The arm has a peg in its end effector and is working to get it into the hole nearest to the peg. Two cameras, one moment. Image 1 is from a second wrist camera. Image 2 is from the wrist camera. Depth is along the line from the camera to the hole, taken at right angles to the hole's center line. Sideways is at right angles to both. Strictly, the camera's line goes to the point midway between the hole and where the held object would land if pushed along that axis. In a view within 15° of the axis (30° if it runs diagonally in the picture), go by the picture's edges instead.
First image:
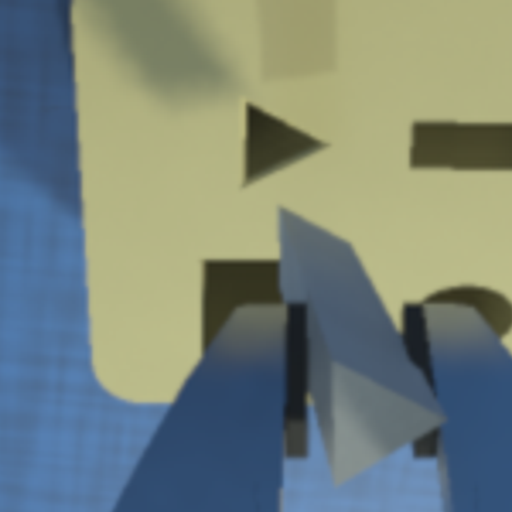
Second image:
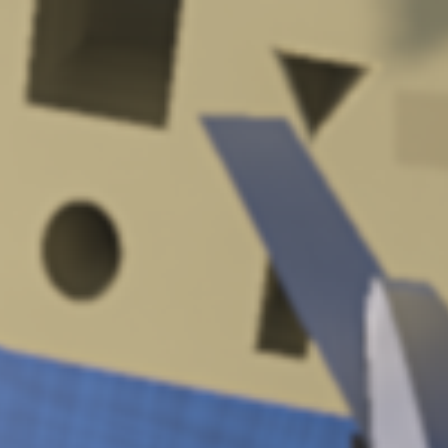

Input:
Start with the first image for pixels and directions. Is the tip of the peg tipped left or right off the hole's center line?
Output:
left
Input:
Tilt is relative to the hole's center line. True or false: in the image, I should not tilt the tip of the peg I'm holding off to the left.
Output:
True
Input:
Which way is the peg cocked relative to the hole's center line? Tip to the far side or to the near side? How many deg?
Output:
22° to the far side
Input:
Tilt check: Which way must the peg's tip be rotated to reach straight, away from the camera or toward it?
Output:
The tip must be rotated 22° toward the camera.
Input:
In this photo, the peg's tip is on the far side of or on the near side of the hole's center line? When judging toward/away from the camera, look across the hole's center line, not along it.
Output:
far side
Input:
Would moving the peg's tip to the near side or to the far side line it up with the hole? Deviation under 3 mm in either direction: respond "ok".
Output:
near side
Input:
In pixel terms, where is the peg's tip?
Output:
(303, 244)
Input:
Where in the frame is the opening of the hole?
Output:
(271, 143)
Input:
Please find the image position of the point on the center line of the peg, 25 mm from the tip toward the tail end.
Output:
(316, 278)
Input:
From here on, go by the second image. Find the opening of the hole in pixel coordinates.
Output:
(321, 86)
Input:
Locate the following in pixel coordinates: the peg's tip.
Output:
(239, 139)
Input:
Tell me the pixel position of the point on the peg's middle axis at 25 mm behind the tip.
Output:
(286, 224)
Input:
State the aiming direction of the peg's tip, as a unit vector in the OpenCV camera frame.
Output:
[-0.28, -0.35, 0.89]
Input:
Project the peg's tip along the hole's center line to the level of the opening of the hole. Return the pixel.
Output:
(255, 106)
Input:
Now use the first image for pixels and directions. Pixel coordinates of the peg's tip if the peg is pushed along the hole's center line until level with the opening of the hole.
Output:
(300, 194)
